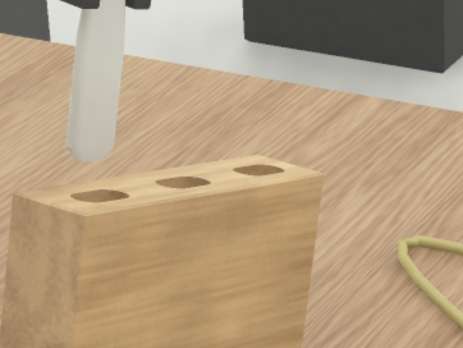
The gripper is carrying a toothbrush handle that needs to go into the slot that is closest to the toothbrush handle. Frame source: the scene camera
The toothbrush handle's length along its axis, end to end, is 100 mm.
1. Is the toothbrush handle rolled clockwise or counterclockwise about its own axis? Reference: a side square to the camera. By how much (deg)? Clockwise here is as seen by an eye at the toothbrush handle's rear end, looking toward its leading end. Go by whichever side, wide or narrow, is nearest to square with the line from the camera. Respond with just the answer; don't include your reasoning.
33° counterclockwise
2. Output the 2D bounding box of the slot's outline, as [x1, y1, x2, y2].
[70, 189, 129, 202]
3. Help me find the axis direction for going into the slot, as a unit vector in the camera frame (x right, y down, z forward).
[-0.16, 0.95, 0.27]
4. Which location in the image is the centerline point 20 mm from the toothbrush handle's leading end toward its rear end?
(95, 92)
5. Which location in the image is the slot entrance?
(100, 195)
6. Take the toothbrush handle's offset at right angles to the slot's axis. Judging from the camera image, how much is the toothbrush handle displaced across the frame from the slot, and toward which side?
4 mm toward the left
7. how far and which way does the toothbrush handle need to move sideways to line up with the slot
4 mm right
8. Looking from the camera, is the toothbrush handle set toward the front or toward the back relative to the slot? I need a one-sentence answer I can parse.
It is set toward the front.
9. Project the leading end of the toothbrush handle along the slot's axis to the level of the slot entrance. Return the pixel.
(84, 199)
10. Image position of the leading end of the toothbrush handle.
(88, 160)
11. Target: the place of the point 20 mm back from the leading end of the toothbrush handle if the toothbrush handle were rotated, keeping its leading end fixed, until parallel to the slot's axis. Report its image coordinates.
(95, 93)
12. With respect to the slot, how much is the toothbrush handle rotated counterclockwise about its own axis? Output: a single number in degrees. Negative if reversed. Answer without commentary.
-18
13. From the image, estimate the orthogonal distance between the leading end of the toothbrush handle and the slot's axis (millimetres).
8
